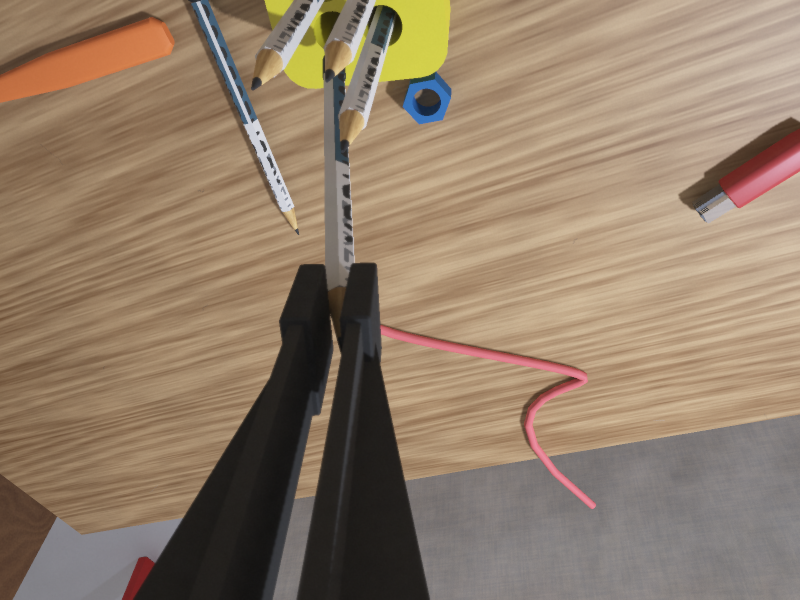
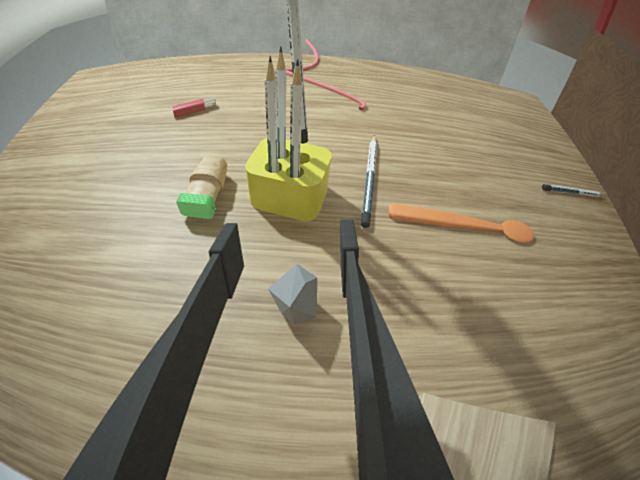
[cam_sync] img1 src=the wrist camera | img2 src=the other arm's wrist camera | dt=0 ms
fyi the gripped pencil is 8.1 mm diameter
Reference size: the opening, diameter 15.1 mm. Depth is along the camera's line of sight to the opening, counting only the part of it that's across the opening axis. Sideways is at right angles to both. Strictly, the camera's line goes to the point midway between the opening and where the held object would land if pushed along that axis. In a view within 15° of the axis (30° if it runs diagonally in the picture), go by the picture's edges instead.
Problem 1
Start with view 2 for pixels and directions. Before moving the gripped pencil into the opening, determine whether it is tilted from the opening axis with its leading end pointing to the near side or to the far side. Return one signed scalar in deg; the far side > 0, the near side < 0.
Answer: -9.3
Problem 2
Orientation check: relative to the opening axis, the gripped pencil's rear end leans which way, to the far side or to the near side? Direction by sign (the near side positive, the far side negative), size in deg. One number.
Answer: -9.3
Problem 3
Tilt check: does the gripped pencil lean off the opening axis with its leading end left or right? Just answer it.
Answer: right
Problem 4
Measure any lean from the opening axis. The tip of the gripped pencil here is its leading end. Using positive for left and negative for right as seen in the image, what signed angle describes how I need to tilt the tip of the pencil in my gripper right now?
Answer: 6.3°
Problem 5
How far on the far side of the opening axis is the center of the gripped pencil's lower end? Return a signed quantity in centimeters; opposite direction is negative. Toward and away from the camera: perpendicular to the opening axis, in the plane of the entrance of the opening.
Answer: 0.59
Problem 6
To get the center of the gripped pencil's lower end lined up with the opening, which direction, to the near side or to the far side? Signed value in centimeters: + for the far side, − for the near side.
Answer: -0.59
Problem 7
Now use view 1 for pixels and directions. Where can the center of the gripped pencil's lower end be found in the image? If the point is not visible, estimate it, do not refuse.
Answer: (333, 60)
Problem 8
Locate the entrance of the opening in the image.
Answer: (333, 32)
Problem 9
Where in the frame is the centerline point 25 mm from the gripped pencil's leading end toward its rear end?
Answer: (334, 94)
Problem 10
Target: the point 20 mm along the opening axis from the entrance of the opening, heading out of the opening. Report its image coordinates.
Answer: (324, 51)
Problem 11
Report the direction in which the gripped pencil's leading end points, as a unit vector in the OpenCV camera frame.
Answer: [-0.09, -0.72, 0.69]
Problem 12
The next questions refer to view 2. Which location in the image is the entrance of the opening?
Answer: (301, 158)
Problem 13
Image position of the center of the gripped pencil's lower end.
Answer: (303, 142)
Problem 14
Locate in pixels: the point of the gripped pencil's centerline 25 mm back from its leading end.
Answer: (301, 114)
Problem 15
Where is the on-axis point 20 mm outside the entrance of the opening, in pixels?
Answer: (302, 139)
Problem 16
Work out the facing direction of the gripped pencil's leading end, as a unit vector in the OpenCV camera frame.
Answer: [0.05, 0.71, 0.70]
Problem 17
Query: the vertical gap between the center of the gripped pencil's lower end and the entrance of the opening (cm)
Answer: 1.24
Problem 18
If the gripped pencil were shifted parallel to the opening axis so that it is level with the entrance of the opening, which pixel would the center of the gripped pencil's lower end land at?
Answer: (303, 153)
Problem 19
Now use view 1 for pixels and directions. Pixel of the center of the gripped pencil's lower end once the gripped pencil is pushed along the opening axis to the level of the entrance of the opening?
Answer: (339, 48)
